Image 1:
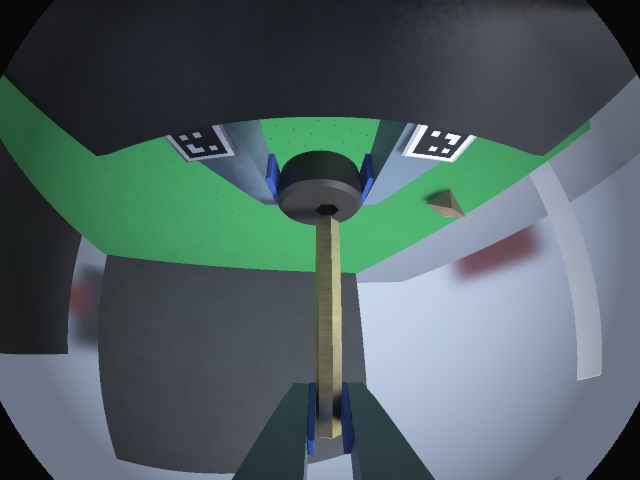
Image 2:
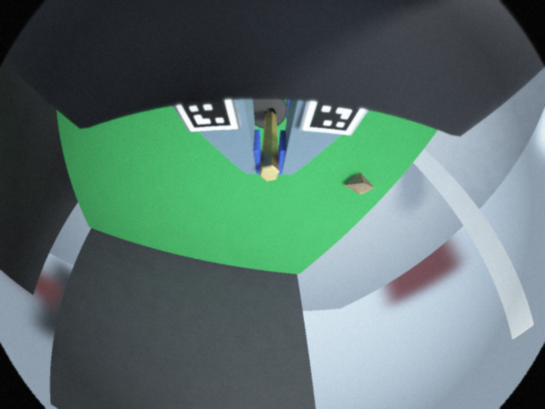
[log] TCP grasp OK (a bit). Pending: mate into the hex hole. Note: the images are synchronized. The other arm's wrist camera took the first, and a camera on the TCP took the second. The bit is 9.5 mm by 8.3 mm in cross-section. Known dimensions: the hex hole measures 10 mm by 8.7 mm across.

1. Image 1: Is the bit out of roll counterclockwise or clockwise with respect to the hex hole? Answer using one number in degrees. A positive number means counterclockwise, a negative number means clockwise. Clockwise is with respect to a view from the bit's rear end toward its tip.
+14
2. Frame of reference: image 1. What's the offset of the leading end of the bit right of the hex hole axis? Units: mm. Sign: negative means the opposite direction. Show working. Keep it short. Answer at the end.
Tip at [327, 221], hex hole at [327, 210]
Gap along the axis ≈ 4.2 mm
Pushed straight in, it lands at [327, 212]
Its miss has a component of 0.2 px left
Scale that way ≈ 2.42 px/mm
Offset = 0.2 / 2.42 = 0.1 mm
=> -0.1
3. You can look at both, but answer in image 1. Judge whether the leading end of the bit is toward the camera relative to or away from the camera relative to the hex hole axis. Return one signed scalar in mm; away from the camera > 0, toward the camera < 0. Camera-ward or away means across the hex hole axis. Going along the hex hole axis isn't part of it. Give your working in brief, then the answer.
Image 1: tip at [327, 221], hex hole at [327, 210]
Image 2: tip at [270, 116], hex hole at [270, 112]
Let g be the gap along the axis, d the offset away from image 1's camera, and s the offset to the right in image 1
s ≈ -0.1 mm
In image 1 it looks 4.7 mm out along the axis: 0.86 g + 0.5 d = 4.7
In image 2 it looks 3.3 mm out along the axis: 0.3 g + 0.95 d - 0.04 s = 3.3
Solving: g = 4.2 mm, d = 2.1 mm
=> +2.1
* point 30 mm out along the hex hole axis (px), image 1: [328, 282]
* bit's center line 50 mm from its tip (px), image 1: [328, 349]
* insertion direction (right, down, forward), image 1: [0.00, -0.92, 0.38]
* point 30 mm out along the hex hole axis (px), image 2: [270, 124]
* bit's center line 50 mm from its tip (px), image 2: [269, 141]
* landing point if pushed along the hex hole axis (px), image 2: [270, 114]
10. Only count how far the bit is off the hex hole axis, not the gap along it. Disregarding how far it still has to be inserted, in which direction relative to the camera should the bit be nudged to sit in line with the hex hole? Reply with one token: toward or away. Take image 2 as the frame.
toward
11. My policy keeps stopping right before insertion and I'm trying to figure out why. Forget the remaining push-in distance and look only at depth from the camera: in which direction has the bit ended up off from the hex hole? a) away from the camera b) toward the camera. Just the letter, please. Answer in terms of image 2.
a
